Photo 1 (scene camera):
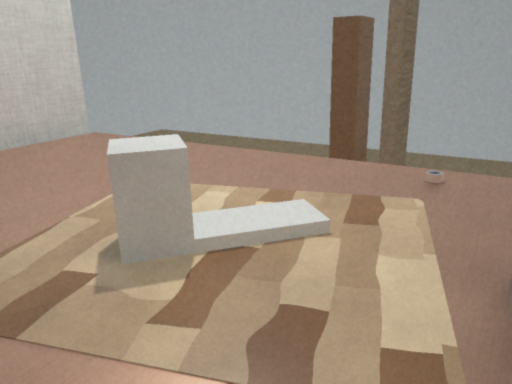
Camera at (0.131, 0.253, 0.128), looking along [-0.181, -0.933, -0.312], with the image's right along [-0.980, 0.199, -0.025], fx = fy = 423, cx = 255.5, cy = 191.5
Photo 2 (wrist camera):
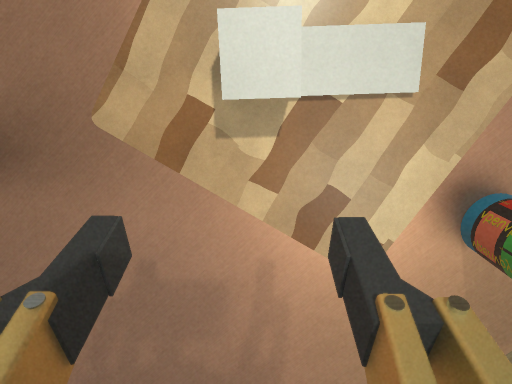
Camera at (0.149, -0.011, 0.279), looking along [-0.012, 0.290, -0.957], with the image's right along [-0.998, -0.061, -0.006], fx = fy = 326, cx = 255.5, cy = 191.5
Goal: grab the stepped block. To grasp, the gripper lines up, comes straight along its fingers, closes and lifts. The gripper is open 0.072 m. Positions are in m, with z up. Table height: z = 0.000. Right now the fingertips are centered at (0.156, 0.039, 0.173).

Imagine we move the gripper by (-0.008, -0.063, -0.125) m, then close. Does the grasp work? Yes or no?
Yes
